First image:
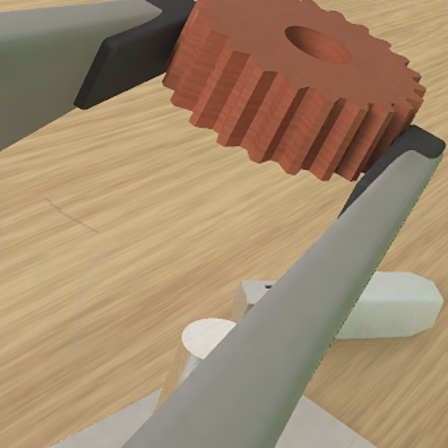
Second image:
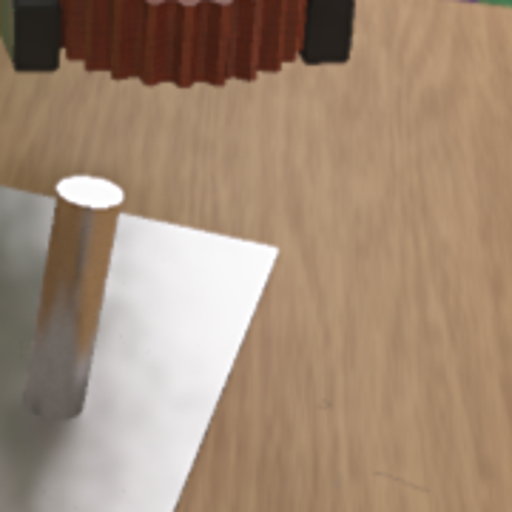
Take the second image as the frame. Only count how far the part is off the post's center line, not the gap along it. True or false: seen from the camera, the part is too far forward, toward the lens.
True
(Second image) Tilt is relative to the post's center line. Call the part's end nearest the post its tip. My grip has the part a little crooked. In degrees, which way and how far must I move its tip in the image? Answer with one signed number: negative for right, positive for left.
7°
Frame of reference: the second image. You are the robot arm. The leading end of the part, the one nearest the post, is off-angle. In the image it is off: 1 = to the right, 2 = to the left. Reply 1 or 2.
1
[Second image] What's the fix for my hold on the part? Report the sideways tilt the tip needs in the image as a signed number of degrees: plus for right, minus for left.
-7°
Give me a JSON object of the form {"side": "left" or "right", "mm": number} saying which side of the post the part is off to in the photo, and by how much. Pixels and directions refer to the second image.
{"side": "right", "mm": 8.4}
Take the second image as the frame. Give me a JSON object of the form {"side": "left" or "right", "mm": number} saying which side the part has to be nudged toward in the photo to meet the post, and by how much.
{"side": "left", "mm": 8.4}
